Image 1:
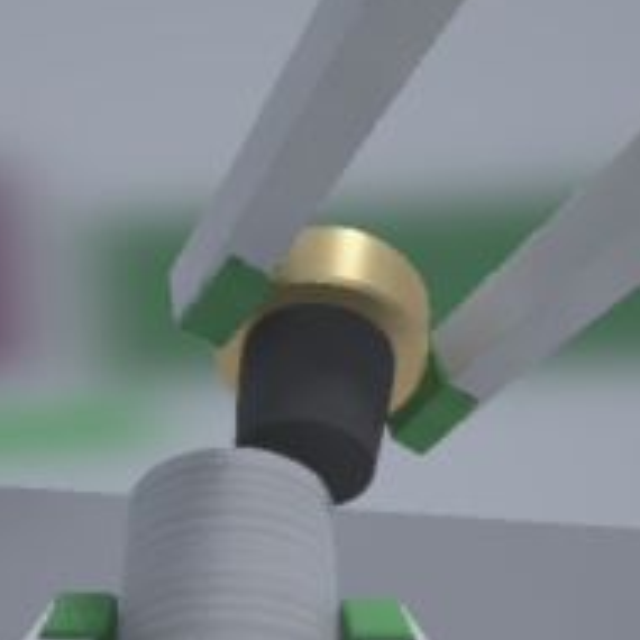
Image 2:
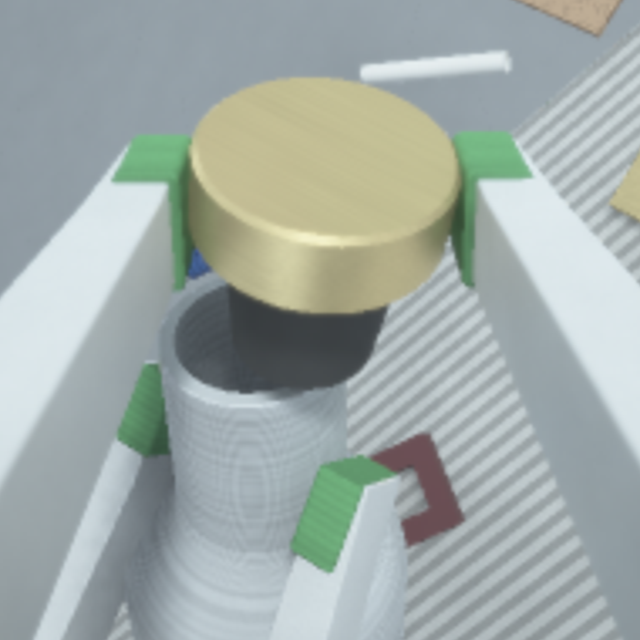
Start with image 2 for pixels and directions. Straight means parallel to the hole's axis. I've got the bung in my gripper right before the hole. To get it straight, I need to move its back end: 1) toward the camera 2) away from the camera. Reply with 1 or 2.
2
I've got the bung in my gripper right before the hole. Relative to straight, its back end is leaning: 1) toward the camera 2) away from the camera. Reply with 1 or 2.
1
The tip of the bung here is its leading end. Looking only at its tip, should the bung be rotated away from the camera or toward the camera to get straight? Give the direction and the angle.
Toward the camera, 4°
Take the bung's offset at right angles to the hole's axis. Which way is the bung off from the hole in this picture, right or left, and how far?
Right, 9.8 mm
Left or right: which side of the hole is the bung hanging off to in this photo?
right
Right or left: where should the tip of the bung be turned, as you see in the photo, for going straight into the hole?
right
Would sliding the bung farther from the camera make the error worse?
No
